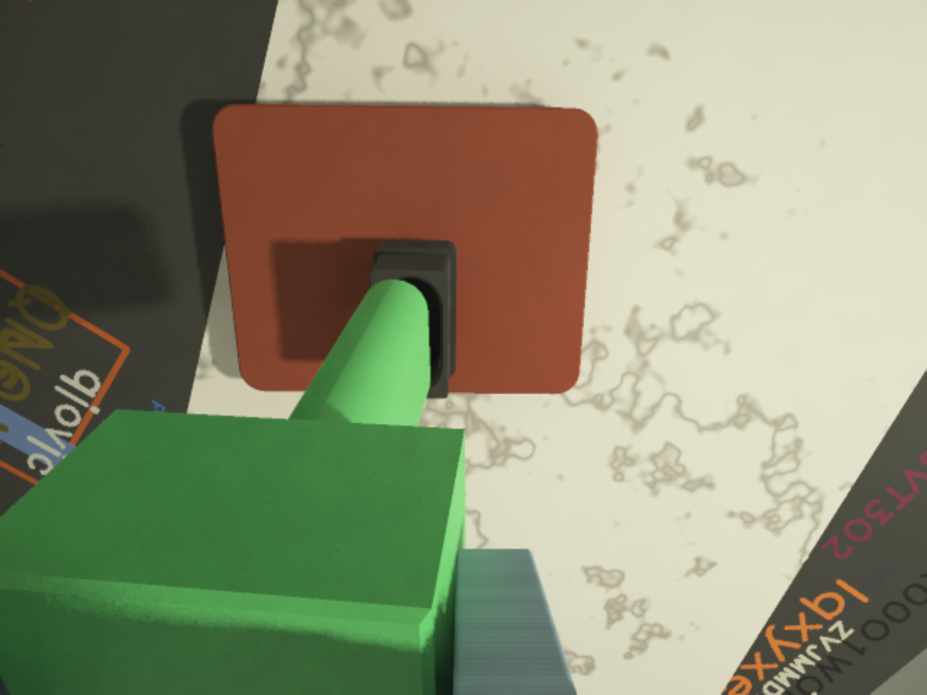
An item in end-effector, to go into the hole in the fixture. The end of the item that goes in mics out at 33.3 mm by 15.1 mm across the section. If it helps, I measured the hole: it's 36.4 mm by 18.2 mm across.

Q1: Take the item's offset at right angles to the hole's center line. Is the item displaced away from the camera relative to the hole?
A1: No
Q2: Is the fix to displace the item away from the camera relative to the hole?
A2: Yes
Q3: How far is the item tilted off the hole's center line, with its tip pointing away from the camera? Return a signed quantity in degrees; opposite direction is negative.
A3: -10
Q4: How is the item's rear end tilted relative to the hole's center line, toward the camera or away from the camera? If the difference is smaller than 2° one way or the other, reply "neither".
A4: away
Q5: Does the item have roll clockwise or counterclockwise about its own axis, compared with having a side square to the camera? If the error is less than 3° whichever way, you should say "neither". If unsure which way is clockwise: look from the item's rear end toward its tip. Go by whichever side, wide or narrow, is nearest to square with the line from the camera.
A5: counterclockwise
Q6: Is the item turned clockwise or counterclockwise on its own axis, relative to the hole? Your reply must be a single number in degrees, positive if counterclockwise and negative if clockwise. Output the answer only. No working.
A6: 1
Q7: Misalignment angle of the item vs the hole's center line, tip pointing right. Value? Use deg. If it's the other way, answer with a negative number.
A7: 4
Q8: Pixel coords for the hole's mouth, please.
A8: (410, 336)
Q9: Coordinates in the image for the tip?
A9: (398, 342)
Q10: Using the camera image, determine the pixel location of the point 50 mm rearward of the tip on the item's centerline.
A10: (340, 475)
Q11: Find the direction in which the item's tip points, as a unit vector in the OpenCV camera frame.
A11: [0.11, -0.46, 0.88]
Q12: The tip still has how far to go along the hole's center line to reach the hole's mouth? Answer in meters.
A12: 0.0390 m
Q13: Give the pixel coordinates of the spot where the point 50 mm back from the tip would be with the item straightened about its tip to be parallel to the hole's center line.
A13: (369, 440)
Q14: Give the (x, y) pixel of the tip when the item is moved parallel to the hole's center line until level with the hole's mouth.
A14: (411, 299)
